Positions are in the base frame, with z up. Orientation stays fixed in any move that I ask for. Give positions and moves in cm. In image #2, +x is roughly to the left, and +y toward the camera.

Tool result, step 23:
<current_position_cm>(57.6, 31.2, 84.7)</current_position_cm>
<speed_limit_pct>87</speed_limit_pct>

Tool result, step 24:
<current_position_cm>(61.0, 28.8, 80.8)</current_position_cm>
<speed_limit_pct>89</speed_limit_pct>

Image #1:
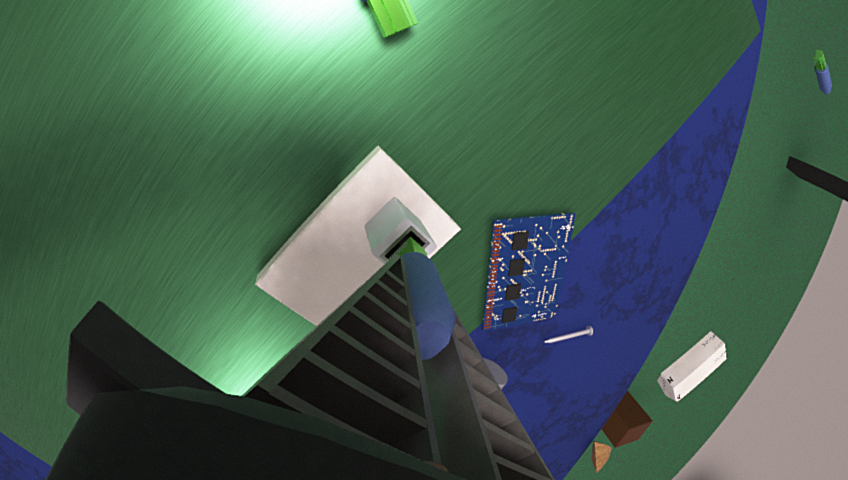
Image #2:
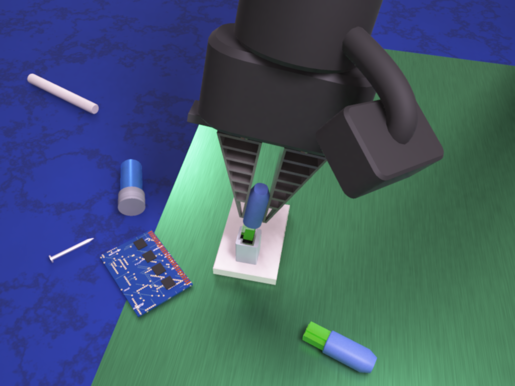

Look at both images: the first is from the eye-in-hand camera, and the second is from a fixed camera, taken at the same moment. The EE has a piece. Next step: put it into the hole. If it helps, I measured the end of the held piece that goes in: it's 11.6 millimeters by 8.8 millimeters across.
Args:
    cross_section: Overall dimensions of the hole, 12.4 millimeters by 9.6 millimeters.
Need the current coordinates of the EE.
(61.0, 28.8, 80.8)
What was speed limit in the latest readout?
89%
